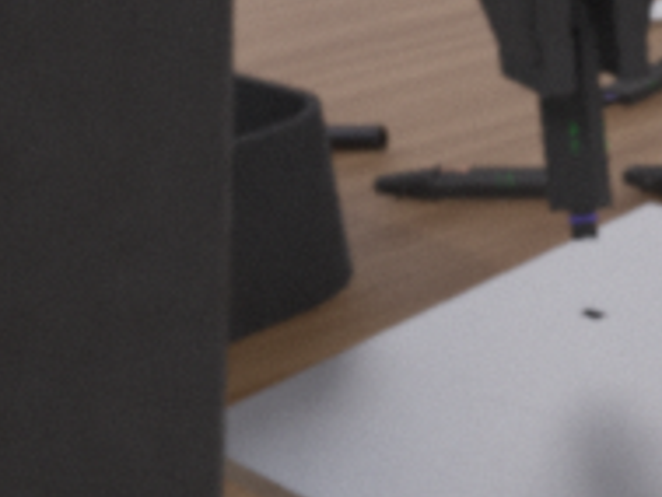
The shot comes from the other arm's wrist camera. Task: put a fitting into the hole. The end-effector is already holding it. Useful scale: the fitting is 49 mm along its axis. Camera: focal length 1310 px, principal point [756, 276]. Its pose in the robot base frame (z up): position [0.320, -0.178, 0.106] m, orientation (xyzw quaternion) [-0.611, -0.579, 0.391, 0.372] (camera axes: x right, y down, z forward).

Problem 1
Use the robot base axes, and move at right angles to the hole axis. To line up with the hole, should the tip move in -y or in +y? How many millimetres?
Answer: -y, 1 mm
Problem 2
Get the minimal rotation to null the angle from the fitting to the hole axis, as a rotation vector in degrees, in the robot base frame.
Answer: [-2, 19, 0]
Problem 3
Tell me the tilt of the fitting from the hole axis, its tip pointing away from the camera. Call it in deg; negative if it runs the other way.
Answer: -19
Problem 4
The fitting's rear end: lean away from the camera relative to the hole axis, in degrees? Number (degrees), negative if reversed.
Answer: 19
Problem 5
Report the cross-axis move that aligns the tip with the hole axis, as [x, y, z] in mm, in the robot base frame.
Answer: [-4.8, -0.6, 0.0]
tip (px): [584, 240]
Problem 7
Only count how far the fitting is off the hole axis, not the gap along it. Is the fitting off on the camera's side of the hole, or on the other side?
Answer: the camera's side
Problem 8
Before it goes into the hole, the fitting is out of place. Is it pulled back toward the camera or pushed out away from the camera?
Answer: Pulled back
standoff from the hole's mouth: 16 mm
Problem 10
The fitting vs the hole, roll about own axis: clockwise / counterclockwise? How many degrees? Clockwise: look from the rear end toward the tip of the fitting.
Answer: Unclear from this view: somewhere between 33 deg clockwise and 23 deg counterclockwise. I'd look again from closer, or from another side.
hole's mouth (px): [592, 314]
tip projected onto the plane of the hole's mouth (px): [594, 326]
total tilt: 19 deg
